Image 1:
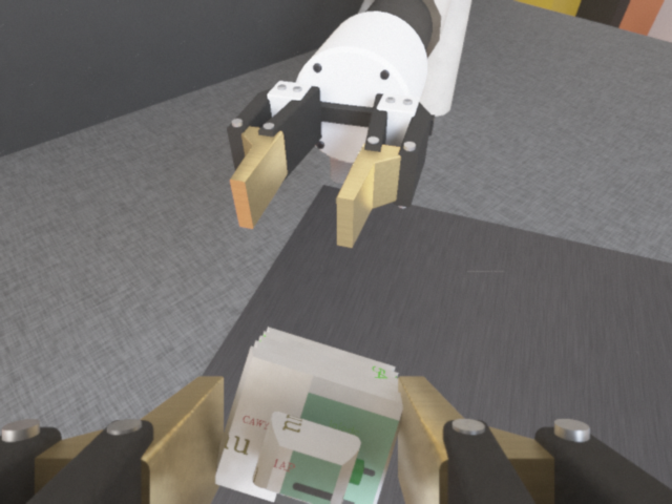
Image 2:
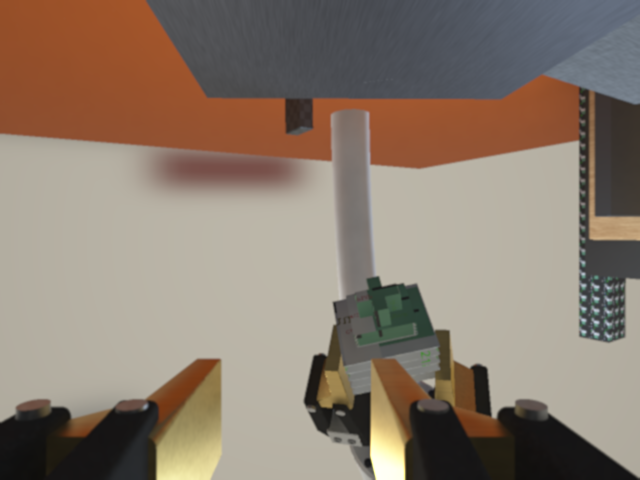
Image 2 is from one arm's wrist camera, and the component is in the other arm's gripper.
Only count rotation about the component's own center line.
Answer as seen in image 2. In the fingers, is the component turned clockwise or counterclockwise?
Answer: counterclockwise
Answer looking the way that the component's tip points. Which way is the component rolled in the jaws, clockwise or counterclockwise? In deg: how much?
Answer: clockwise, 17°
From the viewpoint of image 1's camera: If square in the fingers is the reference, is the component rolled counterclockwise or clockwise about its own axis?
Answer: clockwise
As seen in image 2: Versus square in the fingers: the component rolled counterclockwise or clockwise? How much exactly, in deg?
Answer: counterclockwise, 17°
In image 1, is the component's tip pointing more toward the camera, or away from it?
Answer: away
